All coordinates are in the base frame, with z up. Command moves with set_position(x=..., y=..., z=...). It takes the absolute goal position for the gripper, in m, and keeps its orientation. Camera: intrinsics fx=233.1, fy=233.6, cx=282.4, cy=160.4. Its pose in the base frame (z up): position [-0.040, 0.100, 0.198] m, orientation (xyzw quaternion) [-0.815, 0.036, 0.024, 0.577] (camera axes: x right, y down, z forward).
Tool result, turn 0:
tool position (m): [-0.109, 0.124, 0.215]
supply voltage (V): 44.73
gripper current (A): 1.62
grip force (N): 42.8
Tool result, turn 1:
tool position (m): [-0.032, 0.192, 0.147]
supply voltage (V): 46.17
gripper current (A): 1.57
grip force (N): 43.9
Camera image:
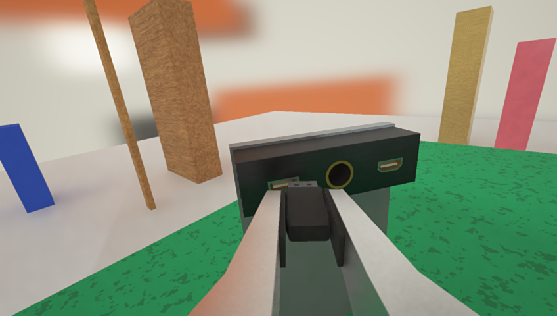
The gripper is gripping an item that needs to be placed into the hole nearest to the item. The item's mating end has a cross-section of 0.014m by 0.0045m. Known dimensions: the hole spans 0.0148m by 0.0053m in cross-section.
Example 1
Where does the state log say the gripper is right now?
[-0.032, 0.192, 0.147]
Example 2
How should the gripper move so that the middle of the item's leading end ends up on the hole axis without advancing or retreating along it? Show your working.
Now at [-0.032, 0.192, 0.147]
Move by [-0.008, -0.002, -0.002]
x: -0.032 - 0.008 = -0.040
y: 0.192 - 0.002 = 0.190
z: 0.147 - 0.002 = 0.145
Final answer: set_position(x=-0.040, y=0.190, z=0.145)
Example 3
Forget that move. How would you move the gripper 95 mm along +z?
set_position(x=-0.032, y=0.192, z=0.242)
